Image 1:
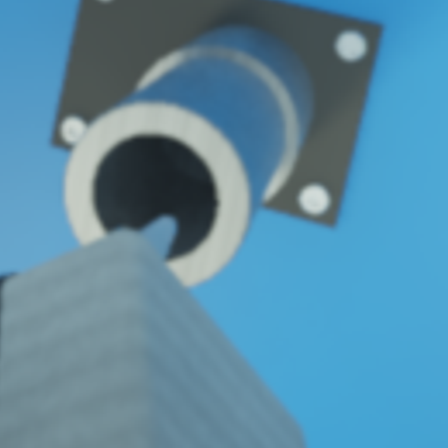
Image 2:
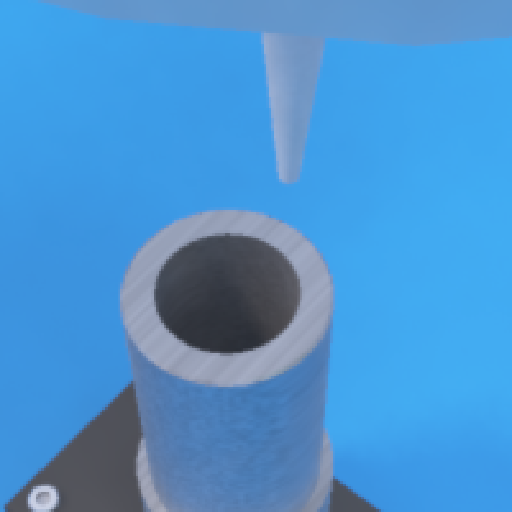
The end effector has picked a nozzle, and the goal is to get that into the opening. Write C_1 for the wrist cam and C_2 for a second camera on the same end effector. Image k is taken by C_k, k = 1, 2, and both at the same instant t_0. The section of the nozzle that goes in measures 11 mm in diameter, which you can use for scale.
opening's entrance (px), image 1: [154, 197]
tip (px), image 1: [167, 226]
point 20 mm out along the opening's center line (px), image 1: [117, 240]
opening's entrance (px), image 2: [227, 291]
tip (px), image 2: [289, 176]
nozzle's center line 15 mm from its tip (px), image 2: [292, 74]
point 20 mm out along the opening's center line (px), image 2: [222, 188]
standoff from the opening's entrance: 22.6 mm
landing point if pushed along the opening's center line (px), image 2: [286, 294]
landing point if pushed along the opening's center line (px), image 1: [201, 179]

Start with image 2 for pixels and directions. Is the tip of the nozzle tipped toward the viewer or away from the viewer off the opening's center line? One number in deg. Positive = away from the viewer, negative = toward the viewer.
-1

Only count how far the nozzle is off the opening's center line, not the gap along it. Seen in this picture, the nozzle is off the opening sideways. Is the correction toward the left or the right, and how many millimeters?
Toward the left, 7.3 mm

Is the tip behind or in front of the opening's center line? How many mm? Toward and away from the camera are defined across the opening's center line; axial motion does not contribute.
in front, 0.5 mm
